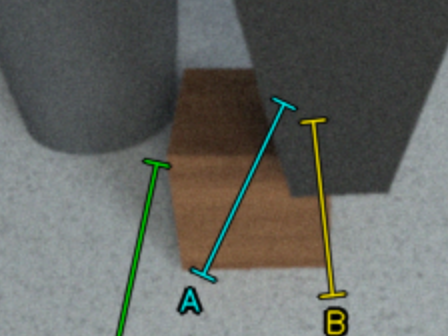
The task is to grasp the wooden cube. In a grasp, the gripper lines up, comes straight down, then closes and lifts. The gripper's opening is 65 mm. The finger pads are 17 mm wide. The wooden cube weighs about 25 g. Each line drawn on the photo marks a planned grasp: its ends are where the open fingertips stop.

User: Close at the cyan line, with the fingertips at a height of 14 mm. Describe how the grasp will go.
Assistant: It's held firmly, and lifts cleanly.
